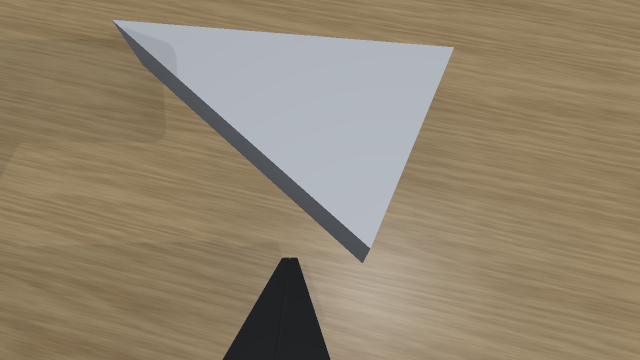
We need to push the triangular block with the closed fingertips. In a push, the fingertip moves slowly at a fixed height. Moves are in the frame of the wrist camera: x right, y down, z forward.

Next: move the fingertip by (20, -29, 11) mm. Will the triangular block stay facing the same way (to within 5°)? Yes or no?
No

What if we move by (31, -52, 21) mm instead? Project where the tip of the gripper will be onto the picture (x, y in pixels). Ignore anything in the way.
(382, 107)
